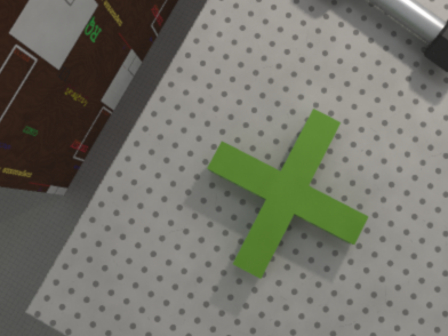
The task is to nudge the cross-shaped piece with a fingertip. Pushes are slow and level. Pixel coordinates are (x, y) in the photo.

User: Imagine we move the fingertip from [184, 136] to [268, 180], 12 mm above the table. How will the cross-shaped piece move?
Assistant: It slides along with almost no turn.
